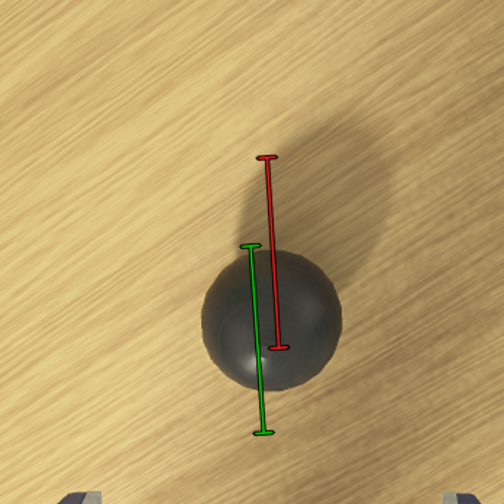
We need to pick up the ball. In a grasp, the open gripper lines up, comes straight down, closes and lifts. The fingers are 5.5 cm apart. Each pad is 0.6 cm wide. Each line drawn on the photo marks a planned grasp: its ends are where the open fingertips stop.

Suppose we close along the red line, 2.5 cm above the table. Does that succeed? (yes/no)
no
